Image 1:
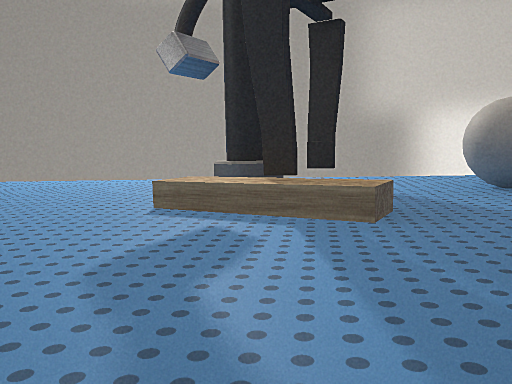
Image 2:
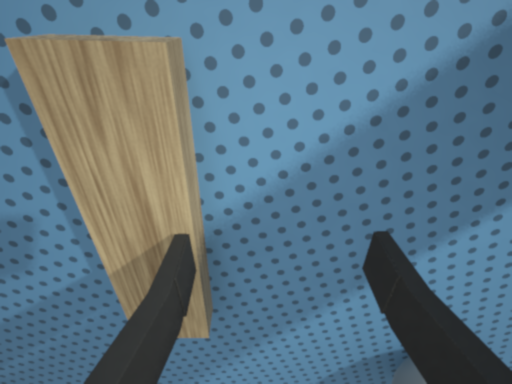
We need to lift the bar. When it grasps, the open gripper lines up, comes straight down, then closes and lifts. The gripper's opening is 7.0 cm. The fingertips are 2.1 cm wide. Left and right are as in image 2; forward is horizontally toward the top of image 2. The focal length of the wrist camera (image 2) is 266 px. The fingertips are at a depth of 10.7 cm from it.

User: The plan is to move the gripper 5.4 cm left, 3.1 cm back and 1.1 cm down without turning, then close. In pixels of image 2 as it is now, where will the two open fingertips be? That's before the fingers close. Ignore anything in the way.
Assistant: (97, 282) and (238, 280)

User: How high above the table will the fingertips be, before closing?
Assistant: 0.9 cm

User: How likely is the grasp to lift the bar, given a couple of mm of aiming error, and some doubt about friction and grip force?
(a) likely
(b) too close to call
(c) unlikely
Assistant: a

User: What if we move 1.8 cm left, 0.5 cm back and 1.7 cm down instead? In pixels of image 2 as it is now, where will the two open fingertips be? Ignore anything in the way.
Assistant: (162, 233) and (313, 231)

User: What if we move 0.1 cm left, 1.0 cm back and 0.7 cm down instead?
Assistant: (196, 257) and (352, 255)

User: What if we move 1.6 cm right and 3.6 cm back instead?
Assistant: (237, 305) and (383, 303)

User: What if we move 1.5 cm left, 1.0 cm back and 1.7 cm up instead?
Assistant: (146, 307) and (335, 305)

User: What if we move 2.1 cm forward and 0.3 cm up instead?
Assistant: (183, 216) and (384, 213)
